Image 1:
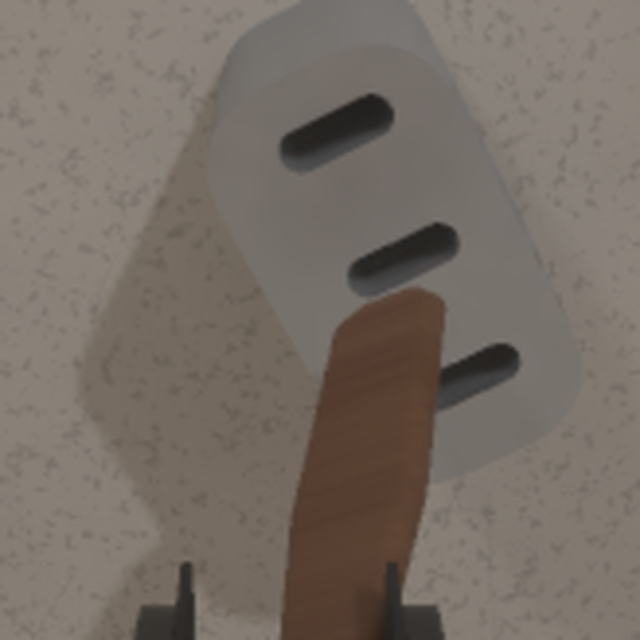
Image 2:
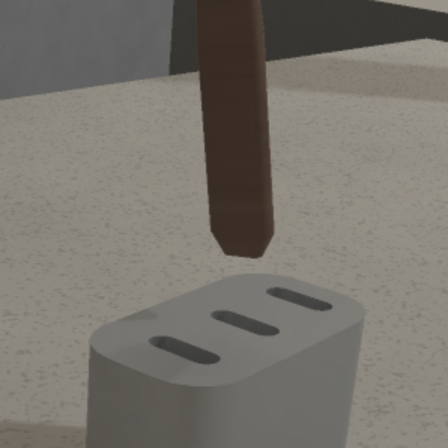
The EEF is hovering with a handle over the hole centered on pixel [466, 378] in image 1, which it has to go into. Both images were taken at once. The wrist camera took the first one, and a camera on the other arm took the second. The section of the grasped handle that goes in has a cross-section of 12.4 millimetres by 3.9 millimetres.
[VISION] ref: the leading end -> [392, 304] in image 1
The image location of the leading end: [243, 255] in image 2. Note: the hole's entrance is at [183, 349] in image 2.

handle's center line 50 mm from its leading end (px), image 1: [339, 611]
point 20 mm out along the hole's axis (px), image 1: [486, 460]
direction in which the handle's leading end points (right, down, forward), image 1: [0.14, -0.31, 0.94]
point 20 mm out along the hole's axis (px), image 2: [193, 231]
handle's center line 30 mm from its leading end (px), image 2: [232, 72]
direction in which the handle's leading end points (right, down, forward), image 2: [0.10, 0.93, 0.36]
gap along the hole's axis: 11.6 mm
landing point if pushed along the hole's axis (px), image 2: [237, 318]
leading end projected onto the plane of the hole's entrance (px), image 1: [385, 264]
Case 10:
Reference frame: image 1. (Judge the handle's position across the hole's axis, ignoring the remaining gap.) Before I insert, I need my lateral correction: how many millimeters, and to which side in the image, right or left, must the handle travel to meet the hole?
6.2 mm, right
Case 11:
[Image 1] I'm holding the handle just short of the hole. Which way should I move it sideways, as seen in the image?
Right.
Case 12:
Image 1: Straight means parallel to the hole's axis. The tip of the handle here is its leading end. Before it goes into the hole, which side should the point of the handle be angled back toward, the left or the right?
It should be angled back toward the left.
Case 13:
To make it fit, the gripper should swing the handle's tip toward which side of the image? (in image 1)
Left
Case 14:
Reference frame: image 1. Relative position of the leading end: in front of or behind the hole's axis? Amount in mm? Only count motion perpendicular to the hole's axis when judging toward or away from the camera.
in front, 16.2 mm
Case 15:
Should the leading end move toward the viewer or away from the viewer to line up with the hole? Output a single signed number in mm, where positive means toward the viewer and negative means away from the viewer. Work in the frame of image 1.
-16.2
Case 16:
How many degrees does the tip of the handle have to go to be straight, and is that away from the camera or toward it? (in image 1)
4°, away from the camera
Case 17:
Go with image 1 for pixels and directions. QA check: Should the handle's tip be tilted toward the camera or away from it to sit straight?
The tip should be tilted 4° away from the camera.
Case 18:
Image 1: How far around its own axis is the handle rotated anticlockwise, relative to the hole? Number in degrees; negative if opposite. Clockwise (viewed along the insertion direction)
-1
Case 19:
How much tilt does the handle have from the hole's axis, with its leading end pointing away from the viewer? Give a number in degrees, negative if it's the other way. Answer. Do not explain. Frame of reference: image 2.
-5
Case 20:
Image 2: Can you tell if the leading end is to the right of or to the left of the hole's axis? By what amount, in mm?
right, 8.4 mm
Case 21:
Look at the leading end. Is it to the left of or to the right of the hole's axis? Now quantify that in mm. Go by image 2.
right, 8.4 mm
